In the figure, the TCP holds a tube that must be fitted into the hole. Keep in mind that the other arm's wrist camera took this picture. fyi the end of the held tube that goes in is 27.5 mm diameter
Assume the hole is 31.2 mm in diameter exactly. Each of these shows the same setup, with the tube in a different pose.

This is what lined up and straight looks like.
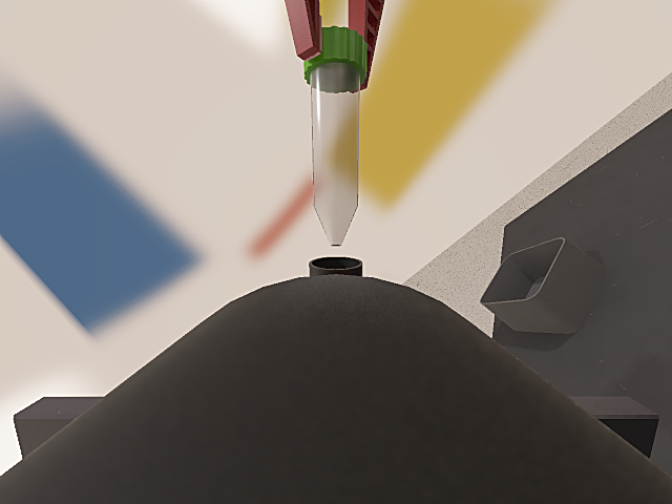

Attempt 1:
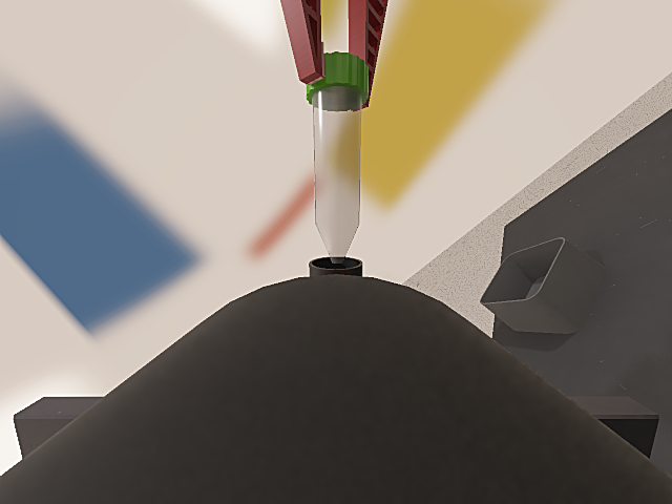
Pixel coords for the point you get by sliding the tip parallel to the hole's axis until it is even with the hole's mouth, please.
[337, 262]
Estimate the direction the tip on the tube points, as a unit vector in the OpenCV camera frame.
[0.00, 0.98, 0.20]

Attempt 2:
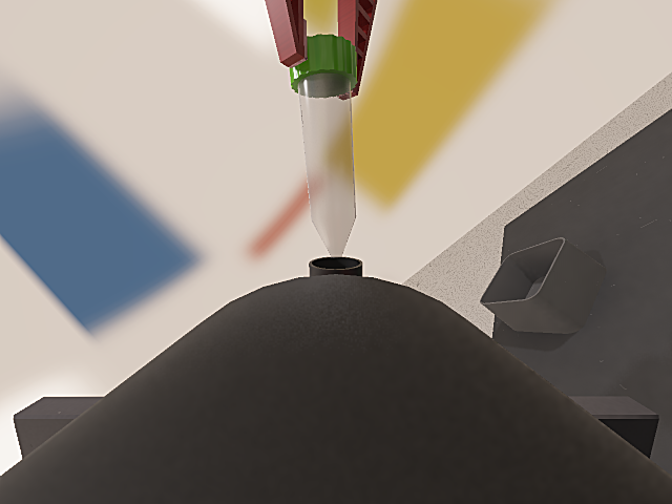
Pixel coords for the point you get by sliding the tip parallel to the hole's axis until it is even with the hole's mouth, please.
[336, 262]
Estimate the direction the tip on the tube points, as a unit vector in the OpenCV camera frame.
[0.07, 0.96, 0.29]
